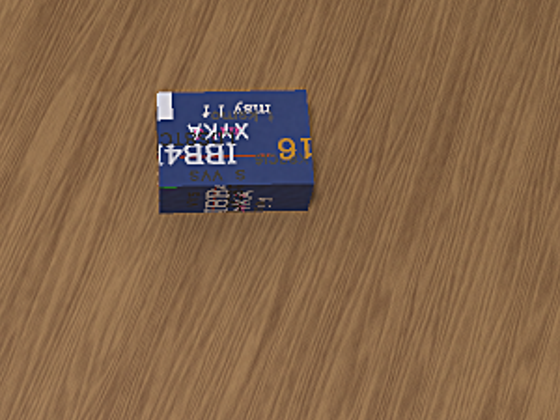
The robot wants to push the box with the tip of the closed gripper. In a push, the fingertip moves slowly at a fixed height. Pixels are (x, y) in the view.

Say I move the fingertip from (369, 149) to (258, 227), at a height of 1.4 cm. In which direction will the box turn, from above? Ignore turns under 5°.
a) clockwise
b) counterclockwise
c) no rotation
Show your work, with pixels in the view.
In the view, it goes mostly left.
The center of mass is at (232, 151).
The push's line passes below the center of mass.
Pushing left, below the center of mass, turns it clockwise.
Answer: a
